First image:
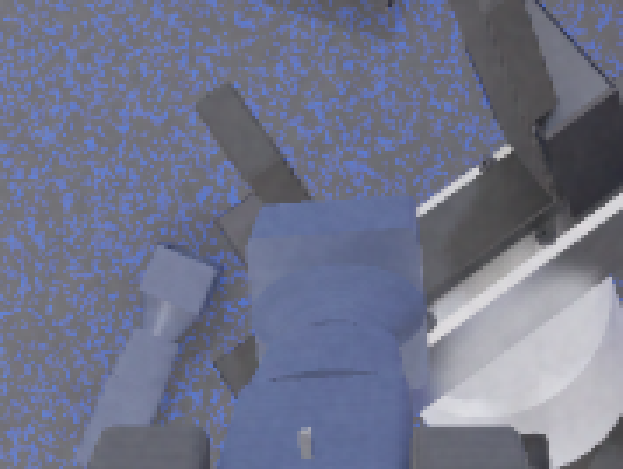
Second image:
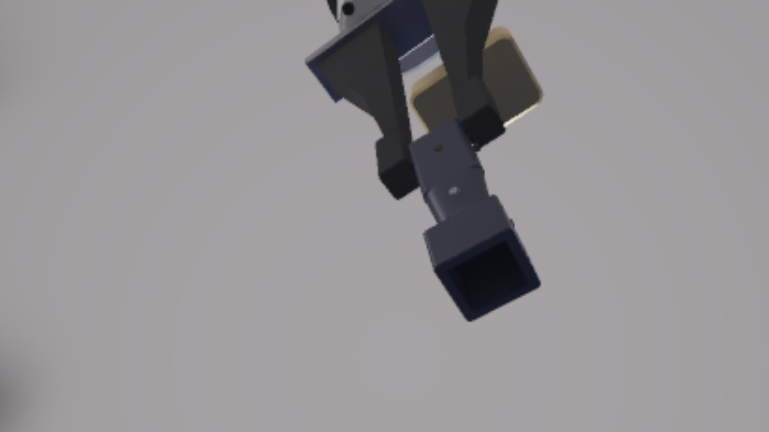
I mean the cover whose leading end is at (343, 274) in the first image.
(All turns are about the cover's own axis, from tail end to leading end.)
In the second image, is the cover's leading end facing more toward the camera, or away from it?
Toward

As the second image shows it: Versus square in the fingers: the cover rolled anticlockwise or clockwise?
Clockwise

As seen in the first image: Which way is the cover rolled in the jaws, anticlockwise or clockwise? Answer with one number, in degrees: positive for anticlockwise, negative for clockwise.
5

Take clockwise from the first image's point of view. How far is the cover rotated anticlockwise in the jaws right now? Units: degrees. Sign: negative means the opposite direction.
5
